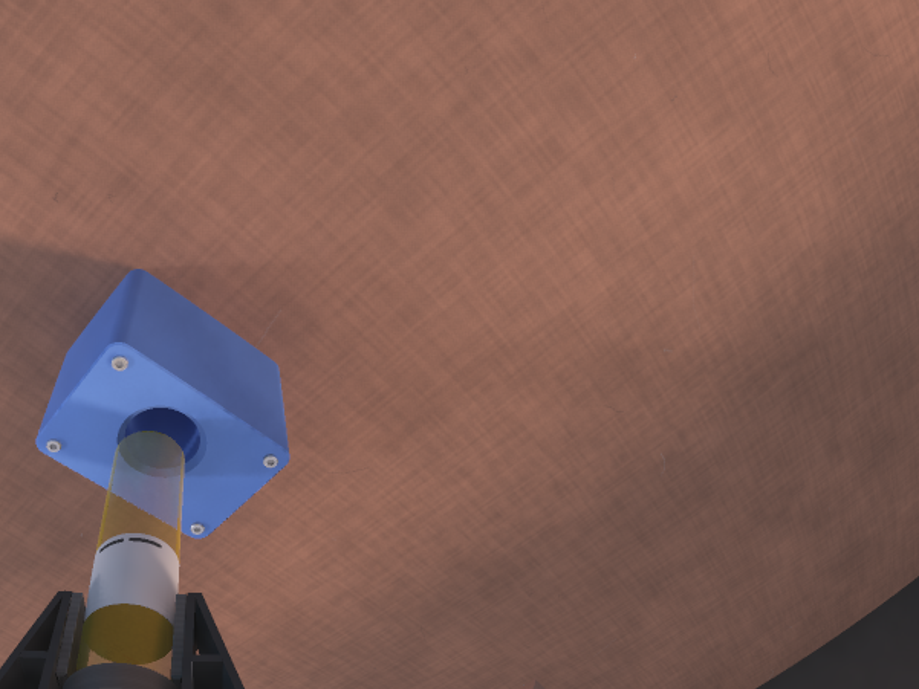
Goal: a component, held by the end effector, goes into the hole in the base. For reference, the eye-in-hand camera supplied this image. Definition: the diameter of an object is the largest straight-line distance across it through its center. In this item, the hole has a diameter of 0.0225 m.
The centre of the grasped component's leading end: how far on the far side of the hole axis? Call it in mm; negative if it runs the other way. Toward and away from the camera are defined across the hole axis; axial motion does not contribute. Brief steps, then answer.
Tip at [149, 458], hole at [161, 443]
Gap along the axis ≈ 4.3 mm
Pushed straight in, it lands at [150, 449]
Its miss has a component of 7.8 px to the far side
Scale that way ≈ 2.69 px/mm
Offset = 7.8 / 2.69 = 2.9 mm
Final answer: 2.9
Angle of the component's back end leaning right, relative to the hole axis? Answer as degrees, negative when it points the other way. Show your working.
Tip at [149, 458]
50 mm back along its center line: [135, 579]
If it were straight, that would be at [133, 587]
The difference has a component of 0.7 px right
At about 4.19 px/mm, that's 0.7 / 4.19 = 0.2 mm
Its back end leans asin(0.2 / 50) = 0° that way
Final answer: 0
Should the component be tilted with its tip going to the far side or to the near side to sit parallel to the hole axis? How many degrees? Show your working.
If it were straight, the component would be seen about 38° from end-on
It's seen about 35° from end-on
Its back end leans 38 - 35 = 3° to the near side, so its tip points to the far side
Final answer: 3° to the near side
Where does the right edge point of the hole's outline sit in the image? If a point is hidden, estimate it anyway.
[199, 447]
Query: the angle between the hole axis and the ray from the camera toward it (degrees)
37
